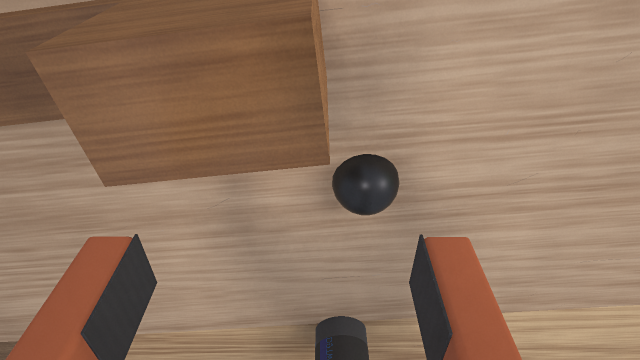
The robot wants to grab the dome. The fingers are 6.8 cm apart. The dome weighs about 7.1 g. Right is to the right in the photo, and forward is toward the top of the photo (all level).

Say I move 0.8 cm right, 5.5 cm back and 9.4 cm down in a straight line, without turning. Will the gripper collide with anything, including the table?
Yes.
